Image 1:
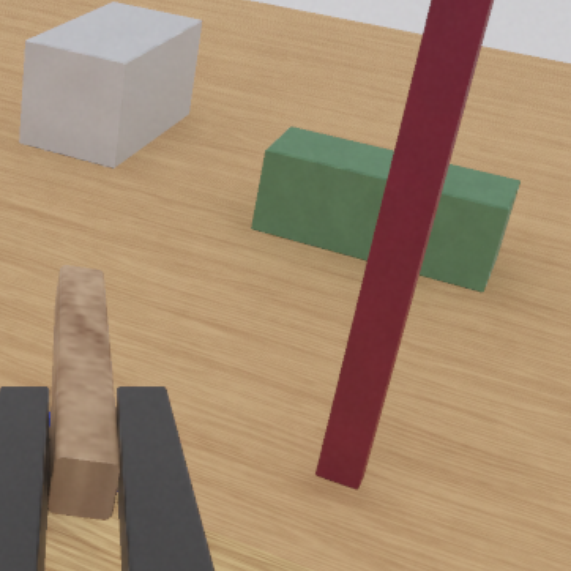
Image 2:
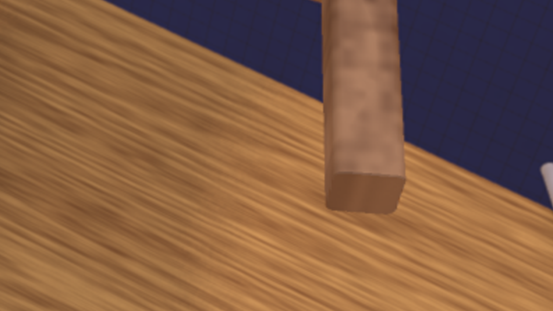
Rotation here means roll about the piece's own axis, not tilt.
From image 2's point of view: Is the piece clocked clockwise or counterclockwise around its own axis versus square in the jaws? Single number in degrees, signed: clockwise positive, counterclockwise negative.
-9.1
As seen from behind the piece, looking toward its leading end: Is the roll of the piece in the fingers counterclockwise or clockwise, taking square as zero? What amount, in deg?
9.1° clockwise
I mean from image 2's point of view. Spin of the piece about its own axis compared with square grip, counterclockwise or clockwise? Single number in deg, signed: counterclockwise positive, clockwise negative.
9.1
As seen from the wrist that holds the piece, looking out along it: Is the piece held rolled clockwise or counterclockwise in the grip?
clockwise
